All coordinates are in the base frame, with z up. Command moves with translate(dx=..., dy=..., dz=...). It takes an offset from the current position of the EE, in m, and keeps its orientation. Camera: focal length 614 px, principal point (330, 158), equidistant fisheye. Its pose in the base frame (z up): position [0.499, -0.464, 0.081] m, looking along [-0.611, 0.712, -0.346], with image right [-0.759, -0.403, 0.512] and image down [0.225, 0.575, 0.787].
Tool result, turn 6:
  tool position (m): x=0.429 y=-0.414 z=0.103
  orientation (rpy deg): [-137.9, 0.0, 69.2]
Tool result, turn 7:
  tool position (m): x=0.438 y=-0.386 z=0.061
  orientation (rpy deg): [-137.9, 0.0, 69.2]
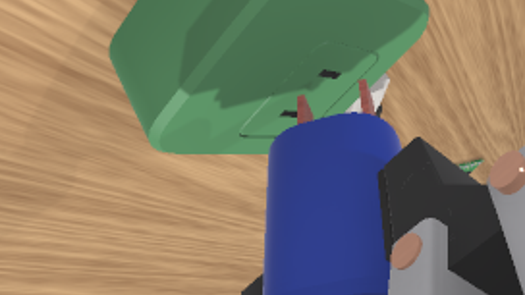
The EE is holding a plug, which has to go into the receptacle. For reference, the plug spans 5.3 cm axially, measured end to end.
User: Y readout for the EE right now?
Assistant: -0.386

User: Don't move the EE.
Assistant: translate(dx=0.000, dy=0.000, dz=0.000)

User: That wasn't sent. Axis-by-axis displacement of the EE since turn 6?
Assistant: x=0.009 y=0.028 z=-0.042
